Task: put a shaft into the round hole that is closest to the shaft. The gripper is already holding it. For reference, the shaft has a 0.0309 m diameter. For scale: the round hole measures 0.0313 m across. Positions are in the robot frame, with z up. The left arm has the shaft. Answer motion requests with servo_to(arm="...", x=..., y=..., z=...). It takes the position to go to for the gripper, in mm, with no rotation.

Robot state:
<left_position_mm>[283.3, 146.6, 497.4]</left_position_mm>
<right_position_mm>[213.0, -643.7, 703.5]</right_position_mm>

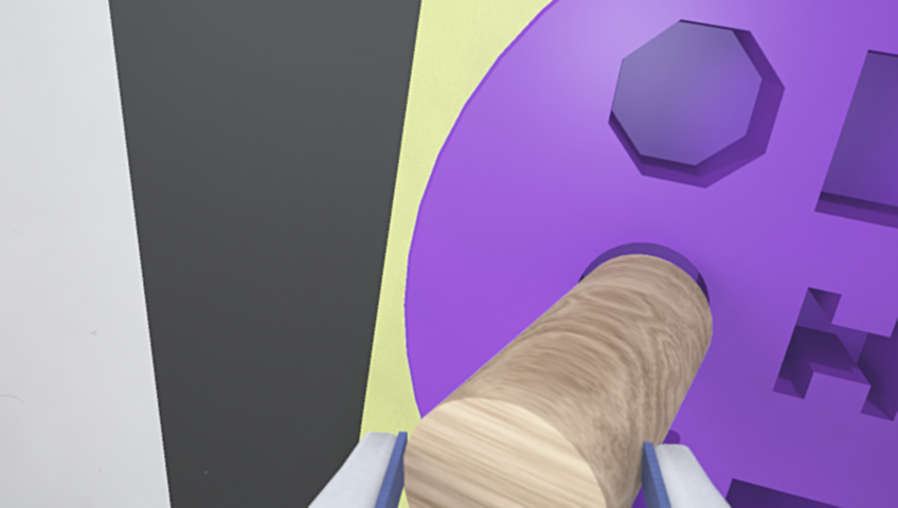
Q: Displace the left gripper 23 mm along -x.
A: servo_to(arm="left", x=260.3, y=146.6, z=497.4)
